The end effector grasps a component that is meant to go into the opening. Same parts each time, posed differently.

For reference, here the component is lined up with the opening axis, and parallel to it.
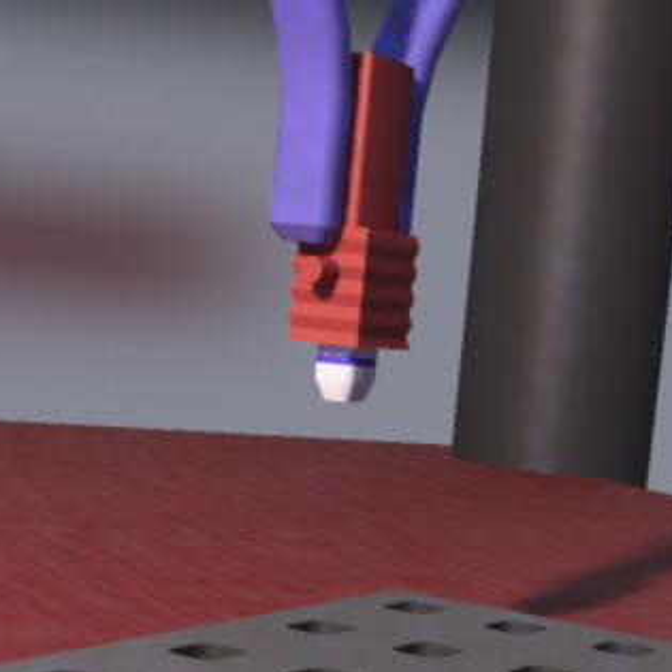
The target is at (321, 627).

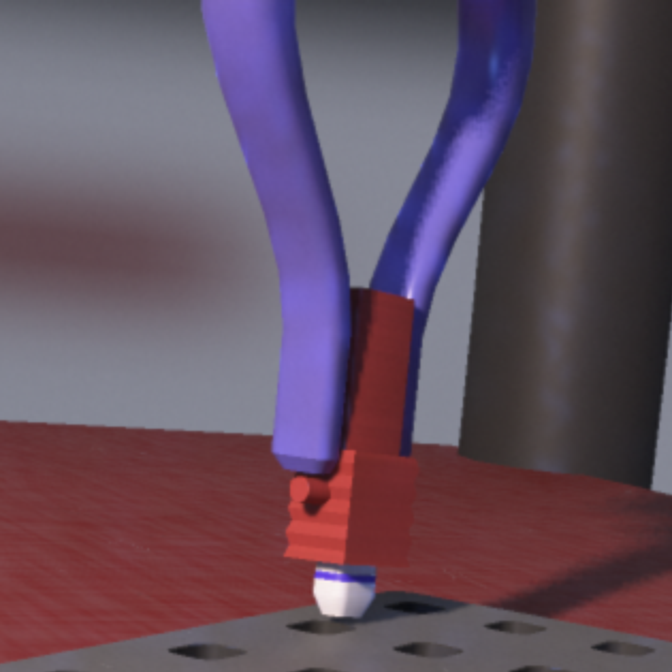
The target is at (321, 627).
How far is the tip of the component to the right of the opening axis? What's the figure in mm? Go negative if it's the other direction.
2.5

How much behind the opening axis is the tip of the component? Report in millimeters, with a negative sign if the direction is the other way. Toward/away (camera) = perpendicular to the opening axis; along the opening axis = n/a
4.0

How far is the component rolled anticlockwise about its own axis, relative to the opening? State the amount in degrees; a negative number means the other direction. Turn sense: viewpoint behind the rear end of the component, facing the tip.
-11

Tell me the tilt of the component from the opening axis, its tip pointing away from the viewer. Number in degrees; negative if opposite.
-6
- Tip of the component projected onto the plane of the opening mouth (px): (341, 623)

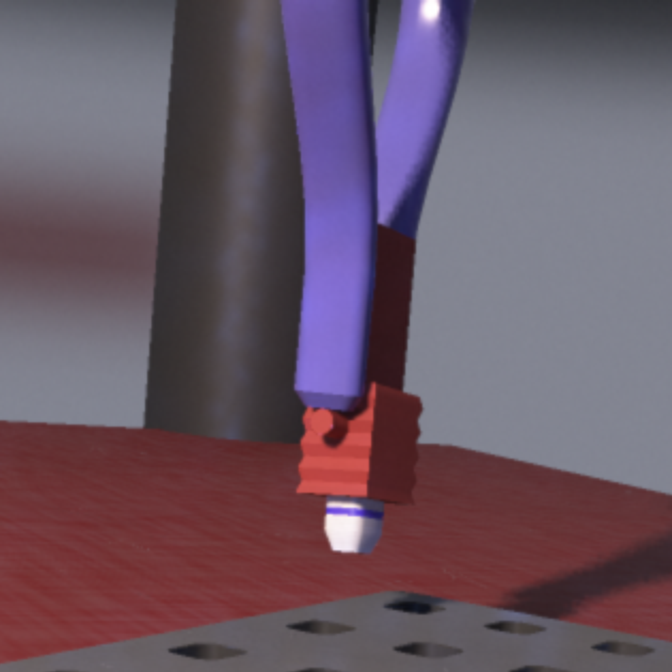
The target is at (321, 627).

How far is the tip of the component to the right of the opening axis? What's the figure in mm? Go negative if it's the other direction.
3.0

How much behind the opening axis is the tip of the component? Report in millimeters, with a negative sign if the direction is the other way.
4.6

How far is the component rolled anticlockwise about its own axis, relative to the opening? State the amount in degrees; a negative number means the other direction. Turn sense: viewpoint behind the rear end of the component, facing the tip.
1

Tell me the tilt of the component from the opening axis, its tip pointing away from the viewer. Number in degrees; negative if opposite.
-9
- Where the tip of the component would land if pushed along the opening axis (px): (344, 623)

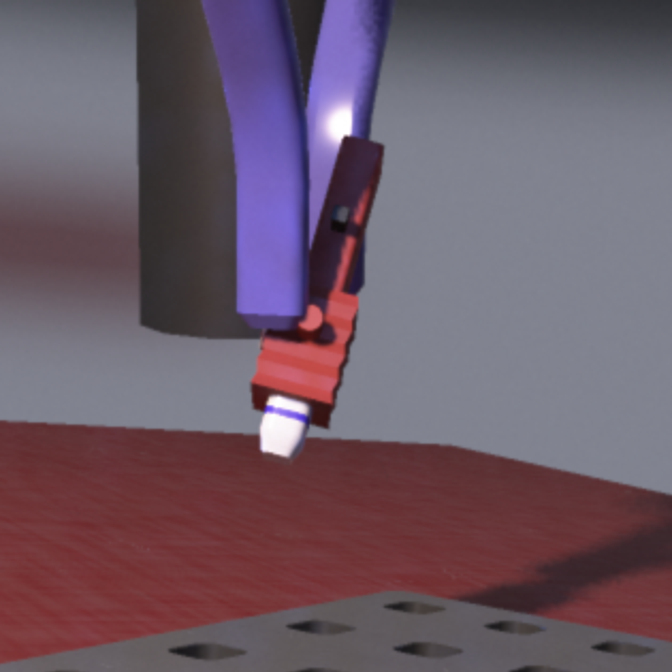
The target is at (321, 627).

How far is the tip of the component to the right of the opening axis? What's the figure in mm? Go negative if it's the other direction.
-7.8

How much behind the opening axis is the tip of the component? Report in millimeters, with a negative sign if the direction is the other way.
-0.5

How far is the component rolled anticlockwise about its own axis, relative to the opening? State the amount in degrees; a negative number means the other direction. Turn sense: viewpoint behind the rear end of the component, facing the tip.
29

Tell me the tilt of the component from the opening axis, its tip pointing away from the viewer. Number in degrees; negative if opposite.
-18
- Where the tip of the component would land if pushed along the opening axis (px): (261, 622)

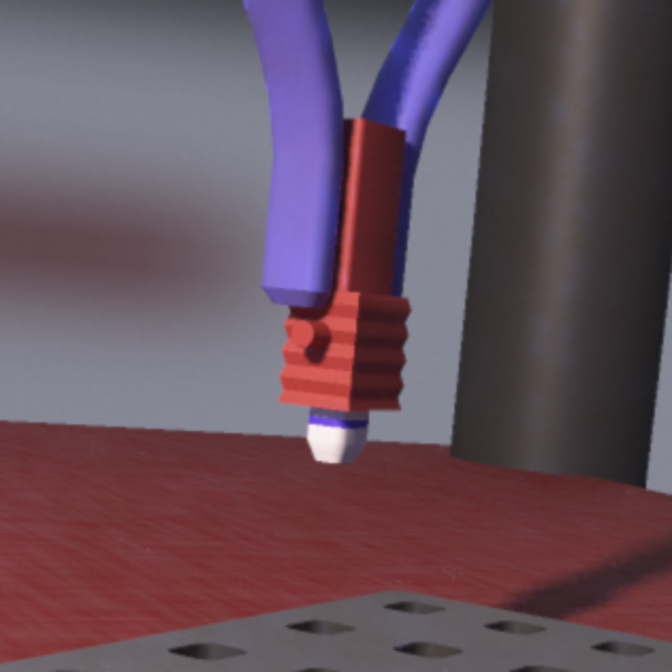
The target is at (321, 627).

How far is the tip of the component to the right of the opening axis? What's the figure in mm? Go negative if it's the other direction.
-0.3

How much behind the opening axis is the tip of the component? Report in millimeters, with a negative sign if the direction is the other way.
0.2

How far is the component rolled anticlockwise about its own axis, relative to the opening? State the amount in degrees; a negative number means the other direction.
0

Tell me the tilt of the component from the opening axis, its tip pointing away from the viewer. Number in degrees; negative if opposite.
0
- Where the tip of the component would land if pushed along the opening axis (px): (319, 626)

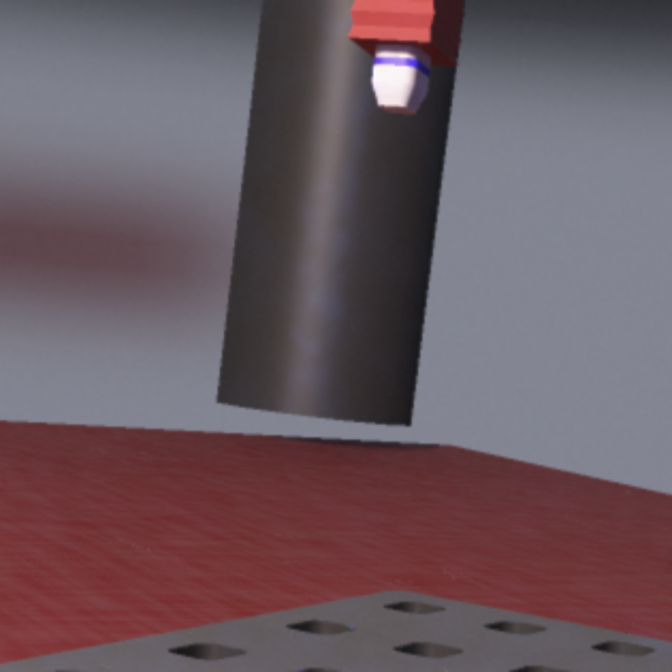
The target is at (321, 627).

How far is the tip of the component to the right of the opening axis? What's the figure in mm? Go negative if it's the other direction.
3.2

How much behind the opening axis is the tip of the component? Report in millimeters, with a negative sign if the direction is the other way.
-1.9

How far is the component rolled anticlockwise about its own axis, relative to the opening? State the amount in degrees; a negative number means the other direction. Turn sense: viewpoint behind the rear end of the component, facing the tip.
13

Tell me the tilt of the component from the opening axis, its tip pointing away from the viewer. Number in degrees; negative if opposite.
-3
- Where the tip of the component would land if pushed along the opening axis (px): (345, 632)

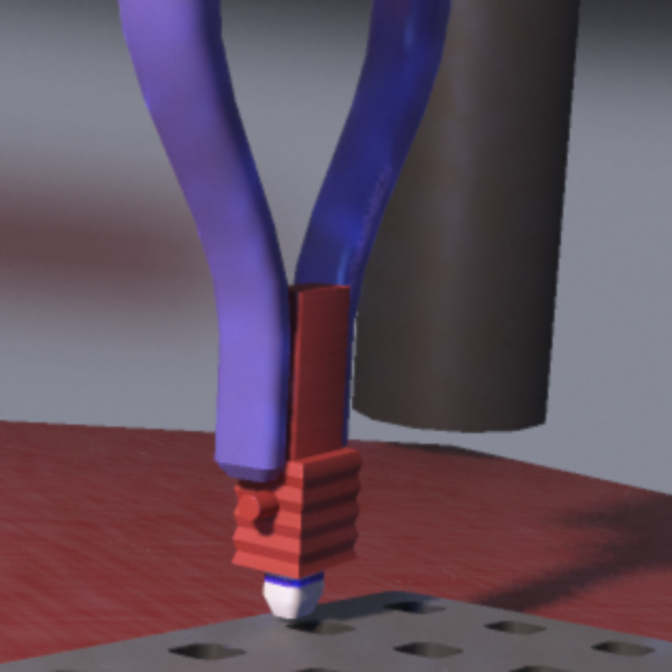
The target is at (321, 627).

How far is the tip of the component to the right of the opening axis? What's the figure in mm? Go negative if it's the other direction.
-3.9

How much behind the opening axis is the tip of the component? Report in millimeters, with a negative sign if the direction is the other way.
2.4

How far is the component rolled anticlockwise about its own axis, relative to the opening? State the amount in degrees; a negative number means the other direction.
-2

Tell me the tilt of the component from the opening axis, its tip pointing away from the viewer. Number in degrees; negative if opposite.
7
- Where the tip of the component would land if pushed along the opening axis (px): (291, 621)
